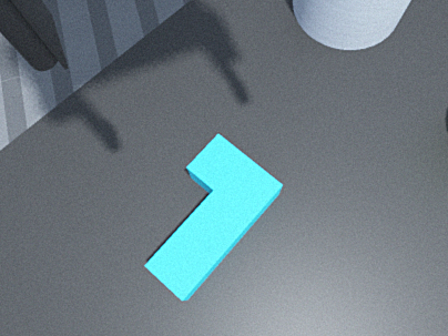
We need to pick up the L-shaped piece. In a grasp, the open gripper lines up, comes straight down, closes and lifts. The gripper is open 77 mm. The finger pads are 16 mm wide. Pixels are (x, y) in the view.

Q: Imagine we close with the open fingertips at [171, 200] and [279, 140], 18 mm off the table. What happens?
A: It's held firmly, and lifts cleanly.
